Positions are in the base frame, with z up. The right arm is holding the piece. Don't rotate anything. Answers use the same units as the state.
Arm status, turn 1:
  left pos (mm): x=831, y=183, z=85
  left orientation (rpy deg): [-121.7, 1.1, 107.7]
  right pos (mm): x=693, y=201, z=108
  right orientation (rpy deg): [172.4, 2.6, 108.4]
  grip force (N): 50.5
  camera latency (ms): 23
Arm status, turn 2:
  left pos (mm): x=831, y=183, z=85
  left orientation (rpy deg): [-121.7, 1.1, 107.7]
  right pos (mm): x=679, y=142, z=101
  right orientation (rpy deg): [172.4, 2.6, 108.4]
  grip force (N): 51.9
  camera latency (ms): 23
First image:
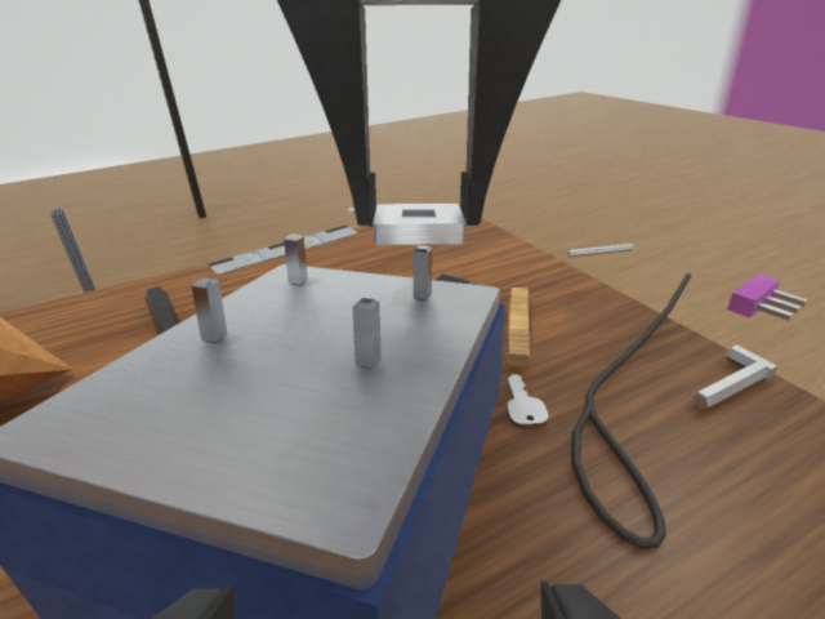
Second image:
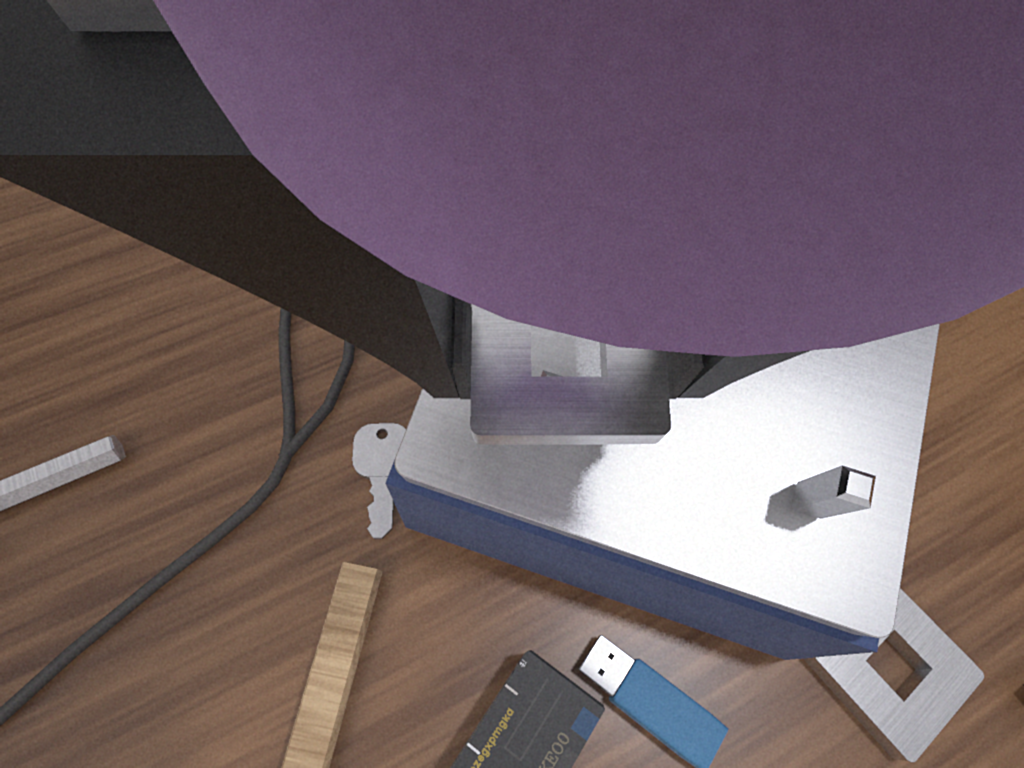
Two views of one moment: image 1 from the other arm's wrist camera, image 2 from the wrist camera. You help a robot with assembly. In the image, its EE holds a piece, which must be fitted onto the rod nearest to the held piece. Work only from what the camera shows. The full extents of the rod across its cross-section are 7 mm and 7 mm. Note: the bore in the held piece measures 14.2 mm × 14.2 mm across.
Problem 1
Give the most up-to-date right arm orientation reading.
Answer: [172.4, 2.6, 108.4]

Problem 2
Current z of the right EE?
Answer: 101
